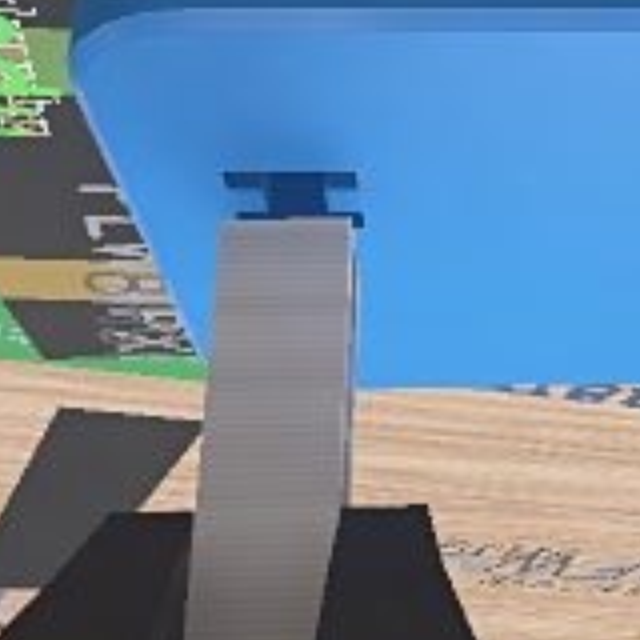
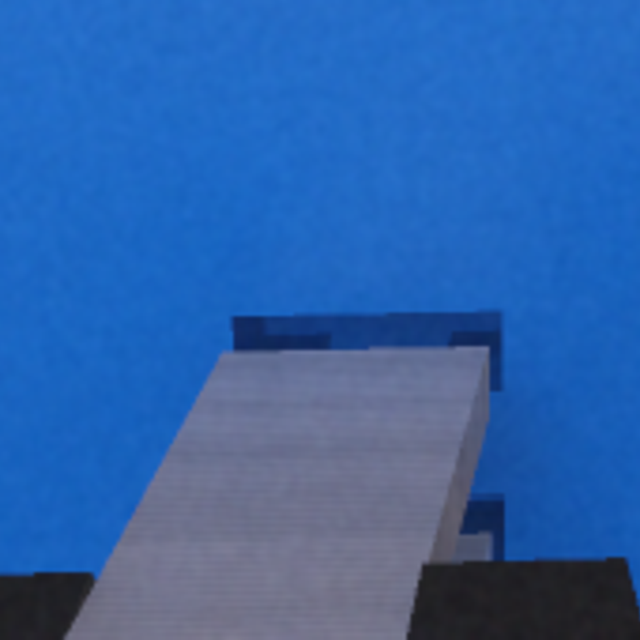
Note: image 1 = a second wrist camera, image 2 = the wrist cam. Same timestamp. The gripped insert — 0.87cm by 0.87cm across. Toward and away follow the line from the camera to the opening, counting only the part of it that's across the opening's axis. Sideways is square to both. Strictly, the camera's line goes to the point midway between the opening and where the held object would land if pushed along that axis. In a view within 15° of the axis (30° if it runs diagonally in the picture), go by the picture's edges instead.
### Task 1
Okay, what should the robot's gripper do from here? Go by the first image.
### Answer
It's lined up and straight, so push it straight in.
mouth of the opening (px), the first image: [296, 201]
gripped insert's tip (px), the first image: [293, 245]
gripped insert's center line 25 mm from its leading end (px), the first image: [270, 612]
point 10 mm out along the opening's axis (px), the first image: [287, 332]
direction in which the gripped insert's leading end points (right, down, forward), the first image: [-0.04, -0.87, 0.49]
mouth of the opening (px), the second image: [369, 444]
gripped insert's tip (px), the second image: [357, 478]
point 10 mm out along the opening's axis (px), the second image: [334, 539]
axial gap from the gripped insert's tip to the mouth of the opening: 3.5 mm
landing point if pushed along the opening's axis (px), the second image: [369, 446]
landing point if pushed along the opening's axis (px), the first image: [296, 200]
